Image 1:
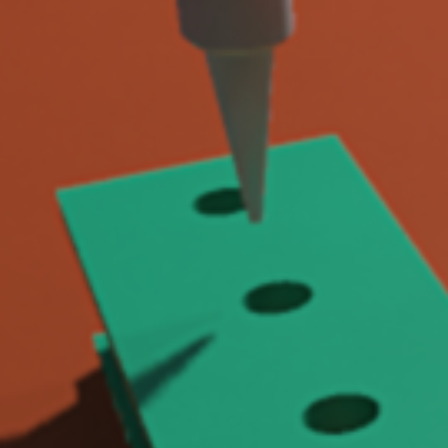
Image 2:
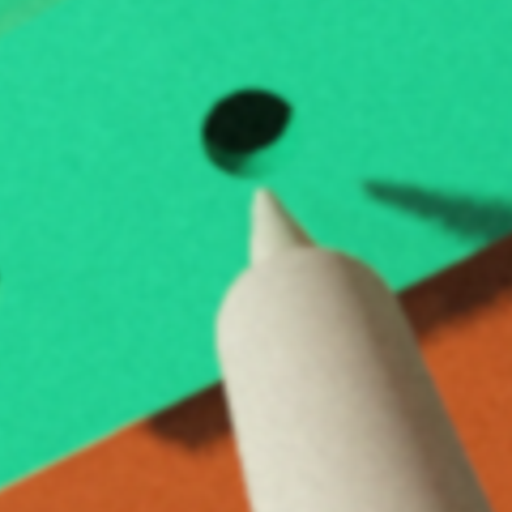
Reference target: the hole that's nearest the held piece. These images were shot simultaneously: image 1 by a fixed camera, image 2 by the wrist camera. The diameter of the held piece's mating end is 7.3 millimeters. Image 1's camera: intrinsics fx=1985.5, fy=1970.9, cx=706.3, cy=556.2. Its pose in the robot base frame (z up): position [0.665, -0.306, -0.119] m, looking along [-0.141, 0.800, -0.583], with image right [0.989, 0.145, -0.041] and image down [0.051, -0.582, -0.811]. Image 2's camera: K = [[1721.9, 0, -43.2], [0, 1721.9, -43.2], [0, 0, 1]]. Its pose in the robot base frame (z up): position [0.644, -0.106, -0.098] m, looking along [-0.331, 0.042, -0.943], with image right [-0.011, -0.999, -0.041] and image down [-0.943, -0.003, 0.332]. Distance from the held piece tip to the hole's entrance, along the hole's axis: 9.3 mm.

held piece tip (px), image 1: (255, 220)
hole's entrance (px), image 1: (277, 297)
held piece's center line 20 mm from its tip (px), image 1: (238, 41)
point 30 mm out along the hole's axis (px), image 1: (227, 34)
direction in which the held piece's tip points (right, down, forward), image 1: [-0.05, 0.81, 0.59]
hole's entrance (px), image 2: (250, 133)
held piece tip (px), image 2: (265, 198)
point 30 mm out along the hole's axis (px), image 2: (309, 343)
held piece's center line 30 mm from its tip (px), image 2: (333, 403)
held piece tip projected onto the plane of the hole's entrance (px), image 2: (250, 142)
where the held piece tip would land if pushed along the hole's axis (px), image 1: (270, 297)
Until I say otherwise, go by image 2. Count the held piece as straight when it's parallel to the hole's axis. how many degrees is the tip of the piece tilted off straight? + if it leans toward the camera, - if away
-5°
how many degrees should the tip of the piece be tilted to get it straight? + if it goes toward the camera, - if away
+5°
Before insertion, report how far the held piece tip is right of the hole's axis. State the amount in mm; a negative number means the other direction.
0
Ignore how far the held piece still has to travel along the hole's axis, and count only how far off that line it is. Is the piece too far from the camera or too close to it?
Too far from the camera, by 1 mm.
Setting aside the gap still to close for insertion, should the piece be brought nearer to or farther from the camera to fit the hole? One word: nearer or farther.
nearer
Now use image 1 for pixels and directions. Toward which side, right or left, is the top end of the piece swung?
right
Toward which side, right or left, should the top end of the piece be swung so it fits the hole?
left
